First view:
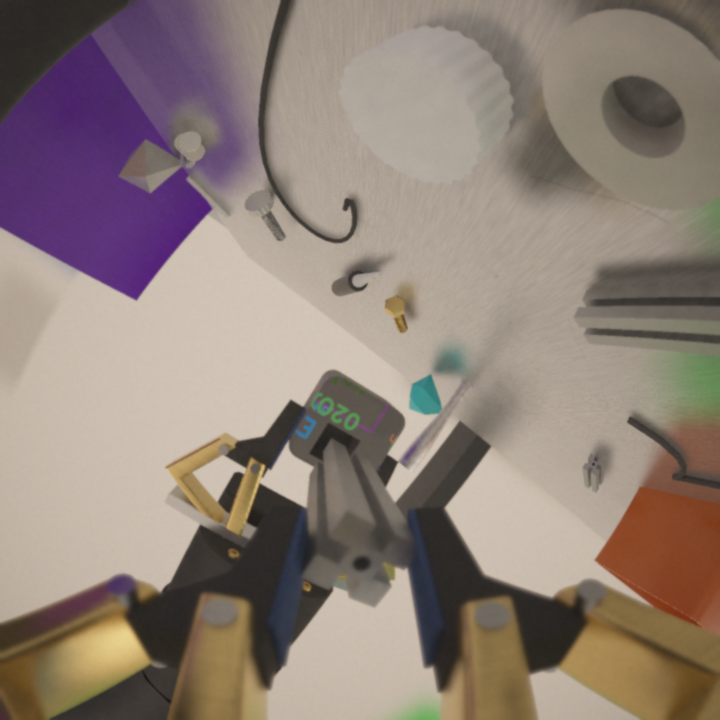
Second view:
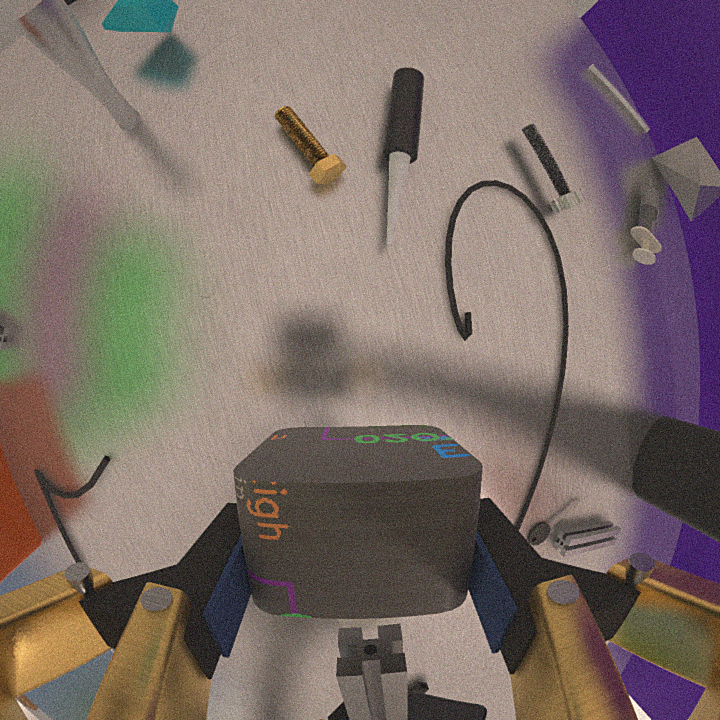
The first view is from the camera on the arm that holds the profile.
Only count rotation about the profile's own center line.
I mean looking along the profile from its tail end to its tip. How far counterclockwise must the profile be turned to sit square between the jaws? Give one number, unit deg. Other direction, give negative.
31
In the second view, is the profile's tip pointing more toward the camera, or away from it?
toward
